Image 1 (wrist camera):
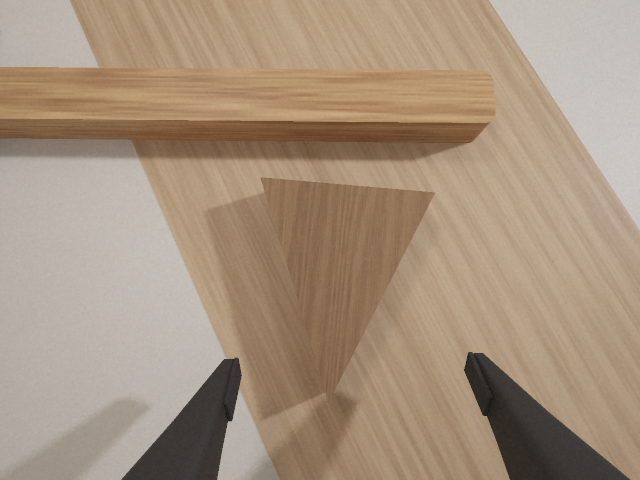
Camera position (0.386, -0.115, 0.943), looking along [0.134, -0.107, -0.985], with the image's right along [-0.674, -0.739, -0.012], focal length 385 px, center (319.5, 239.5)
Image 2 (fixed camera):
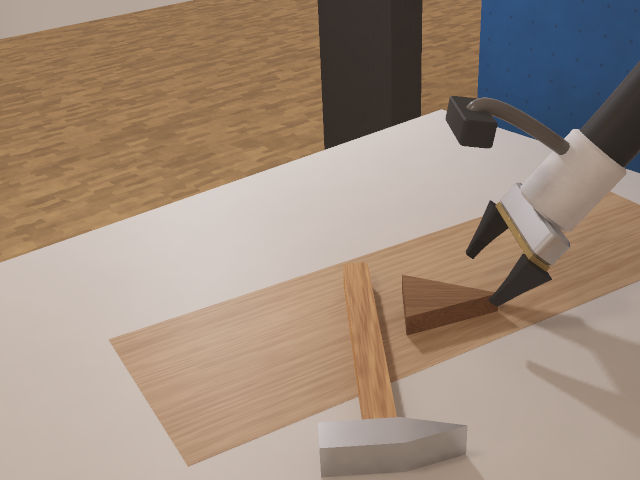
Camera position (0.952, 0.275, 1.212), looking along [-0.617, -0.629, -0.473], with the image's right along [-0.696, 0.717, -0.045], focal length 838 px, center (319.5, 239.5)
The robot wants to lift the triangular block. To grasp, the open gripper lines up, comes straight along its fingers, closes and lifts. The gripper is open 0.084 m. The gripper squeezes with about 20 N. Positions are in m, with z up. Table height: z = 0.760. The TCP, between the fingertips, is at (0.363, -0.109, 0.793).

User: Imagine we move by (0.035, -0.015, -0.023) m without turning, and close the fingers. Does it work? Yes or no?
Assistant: Yes

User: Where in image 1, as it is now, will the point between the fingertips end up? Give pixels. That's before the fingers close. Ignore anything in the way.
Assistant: (319, 272)

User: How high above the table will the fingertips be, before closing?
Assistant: 0.010 m

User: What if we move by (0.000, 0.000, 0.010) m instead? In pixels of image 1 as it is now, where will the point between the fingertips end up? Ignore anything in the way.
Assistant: (354, 367)

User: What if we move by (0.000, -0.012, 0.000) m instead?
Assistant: (375, 341)
